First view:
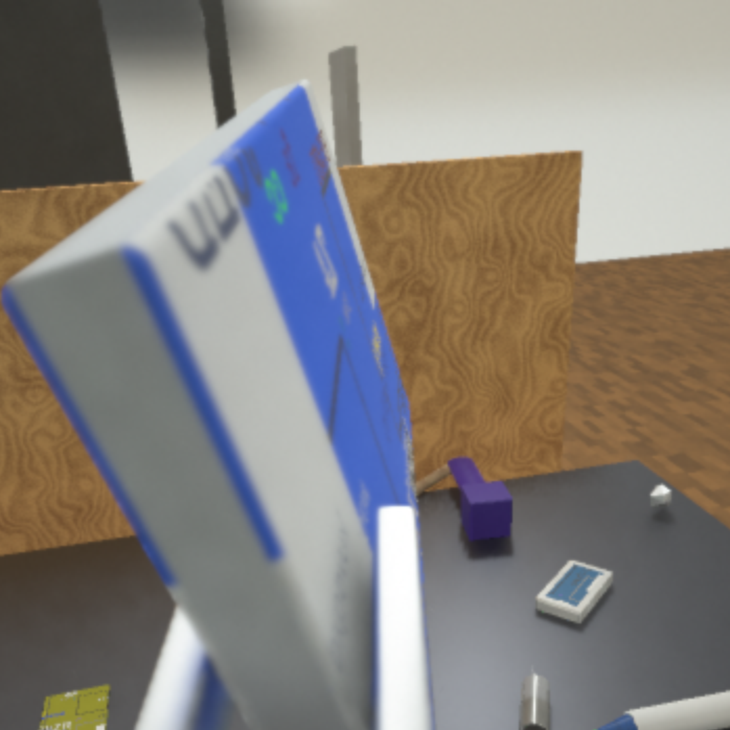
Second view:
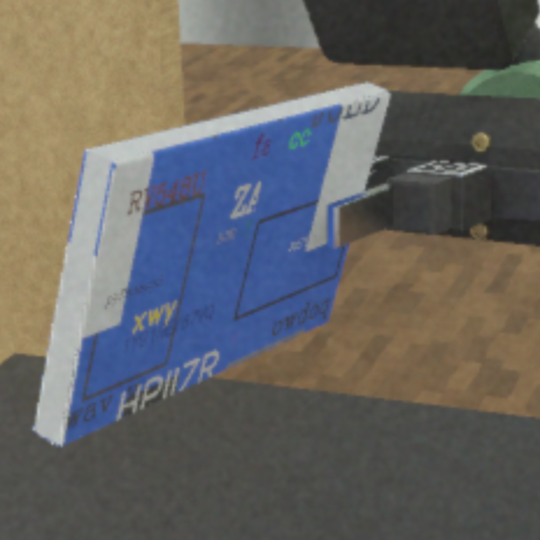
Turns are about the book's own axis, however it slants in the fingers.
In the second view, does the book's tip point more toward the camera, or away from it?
toward

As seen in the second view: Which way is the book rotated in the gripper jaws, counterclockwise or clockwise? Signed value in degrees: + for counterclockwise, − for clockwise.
-17

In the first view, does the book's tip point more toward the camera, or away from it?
away
